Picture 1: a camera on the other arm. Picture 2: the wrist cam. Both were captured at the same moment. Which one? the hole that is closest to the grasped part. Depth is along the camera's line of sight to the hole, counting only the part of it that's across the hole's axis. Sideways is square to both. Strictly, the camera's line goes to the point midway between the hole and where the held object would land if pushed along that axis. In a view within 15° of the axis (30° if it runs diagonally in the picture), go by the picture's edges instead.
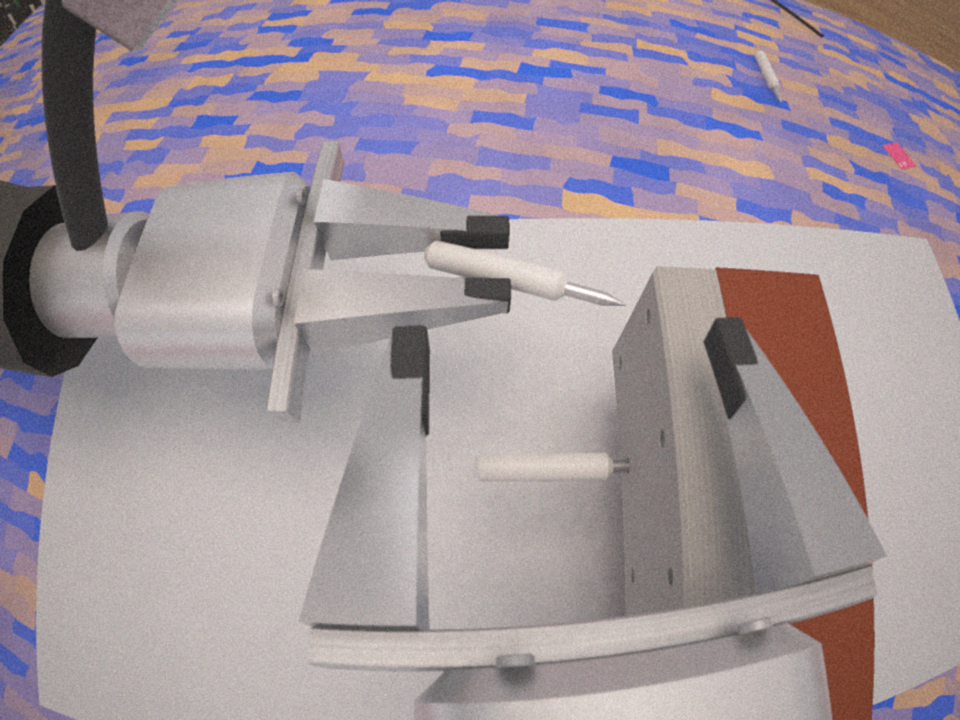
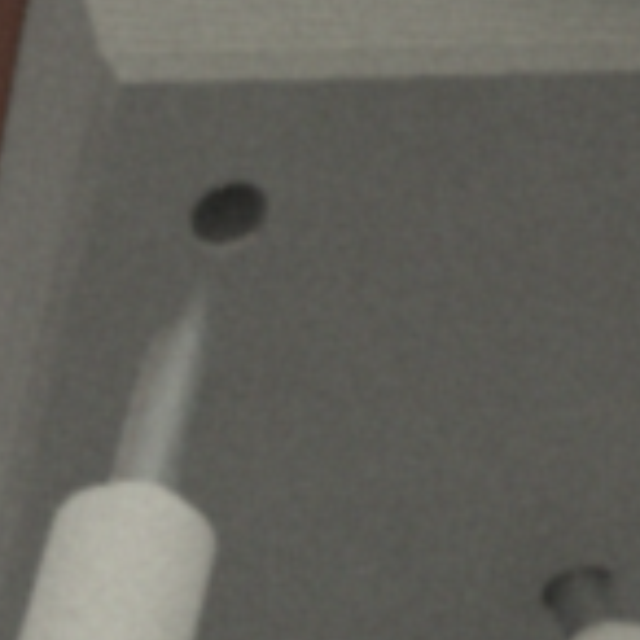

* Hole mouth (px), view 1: [647, 316]
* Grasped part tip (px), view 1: [625, 305]
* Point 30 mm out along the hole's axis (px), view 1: [536, 314]
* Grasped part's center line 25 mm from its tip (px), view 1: [537, 280]
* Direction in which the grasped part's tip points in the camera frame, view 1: [0.92, 0.28, -0.26]
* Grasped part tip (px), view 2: [202, 279]
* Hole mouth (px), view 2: [229, 217]
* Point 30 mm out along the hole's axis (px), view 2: [352, 610]
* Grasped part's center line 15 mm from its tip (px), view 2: [147, 484]
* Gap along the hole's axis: 6 mm
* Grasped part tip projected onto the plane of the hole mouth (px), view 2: [181, 211]
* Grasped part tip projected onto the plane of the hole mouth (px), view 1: [646, 305]
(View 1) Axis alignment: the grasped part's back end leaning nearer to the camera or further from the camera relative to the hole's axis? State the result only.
Further
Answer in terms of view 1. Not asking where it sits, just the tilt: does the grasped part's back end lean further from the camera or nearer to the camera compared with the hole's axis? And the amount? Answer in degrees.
16 degrees further
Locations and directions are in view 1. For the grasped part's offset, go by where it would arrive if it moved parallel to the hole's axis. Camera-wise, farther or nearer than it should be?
Farther
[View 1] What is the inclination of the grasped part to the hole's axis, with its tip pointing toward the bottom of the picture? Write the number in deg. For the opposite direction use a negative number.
15
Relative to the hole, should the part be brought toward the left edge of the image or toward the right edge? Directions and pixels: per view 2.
It should be brought toward the right edge.
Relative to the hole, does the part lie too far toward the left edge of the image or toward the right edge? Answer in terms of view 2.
It lies too far toward the left edge.
